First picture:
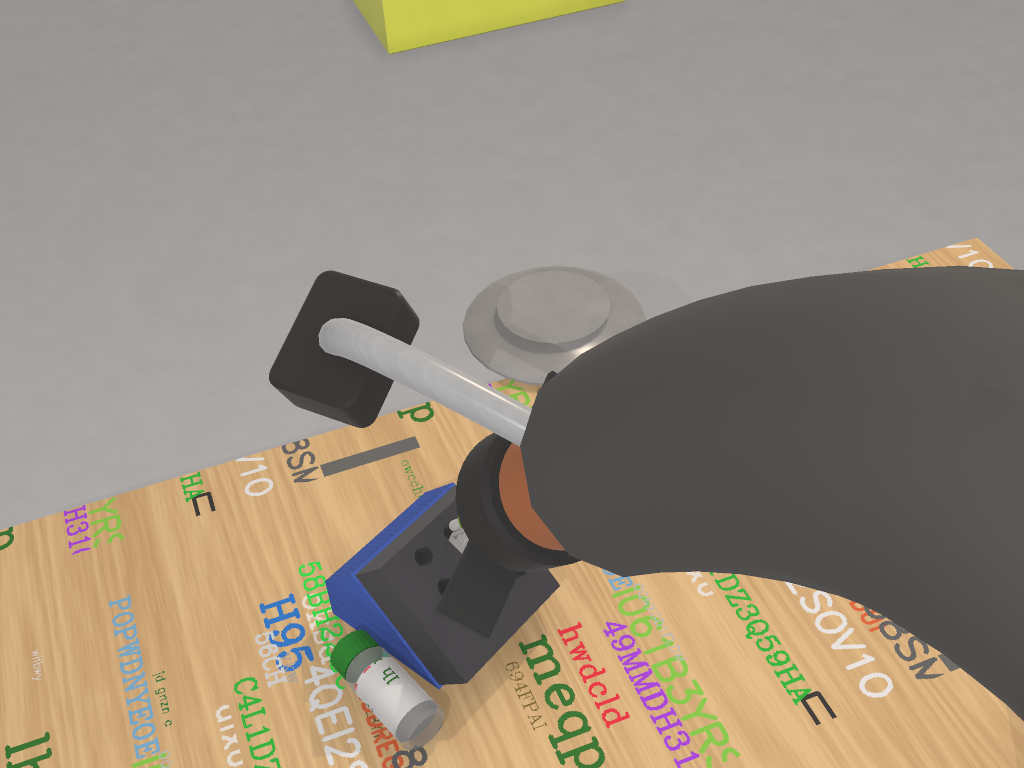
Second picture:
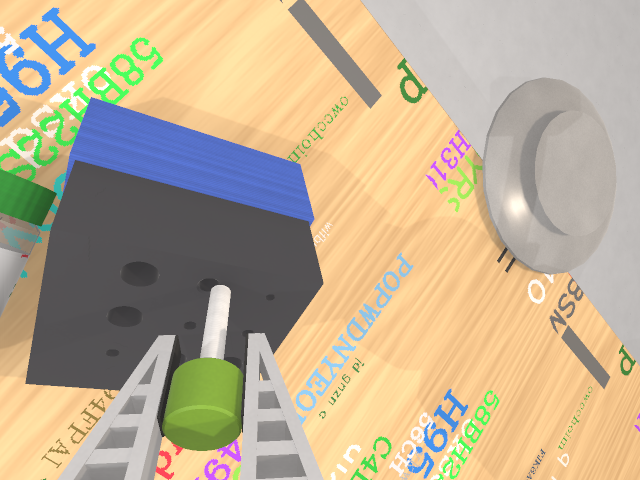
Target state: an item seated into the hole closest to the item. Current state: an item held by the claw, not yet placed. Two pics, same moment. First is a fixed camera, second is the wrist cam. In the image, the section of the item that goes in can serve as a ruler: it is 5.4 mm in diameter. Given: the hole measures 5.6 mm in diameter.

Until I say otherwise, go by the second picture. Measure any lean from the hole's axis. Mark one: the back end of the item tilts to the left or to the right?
left
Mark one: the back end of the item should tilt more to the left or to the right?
right
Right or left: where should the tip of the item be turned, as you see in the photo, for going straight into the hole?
left
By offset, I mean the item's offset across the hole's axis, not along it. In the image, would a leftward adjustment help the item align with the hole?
Yes
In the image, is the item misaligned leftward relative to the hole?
No
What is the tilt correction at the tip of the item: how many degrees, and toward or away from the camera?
8° toward the camera
